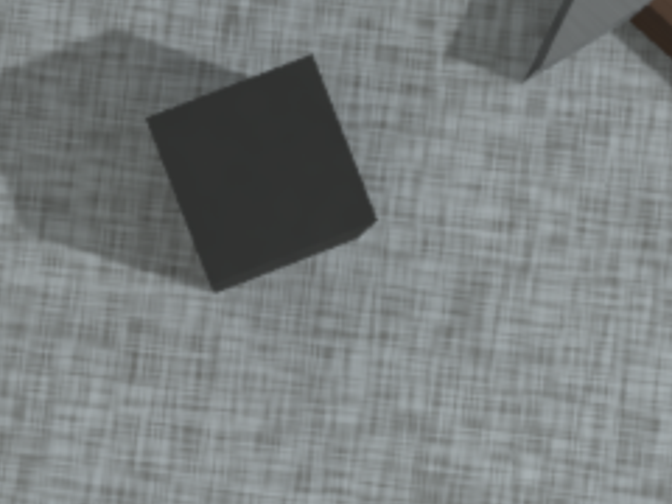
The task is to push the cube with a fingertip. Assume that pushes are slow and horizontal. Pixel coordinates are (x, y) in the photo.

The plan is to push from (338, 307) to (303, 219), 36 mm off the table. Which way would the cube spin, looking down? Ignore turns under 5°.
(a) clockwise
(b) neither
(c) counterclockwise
c
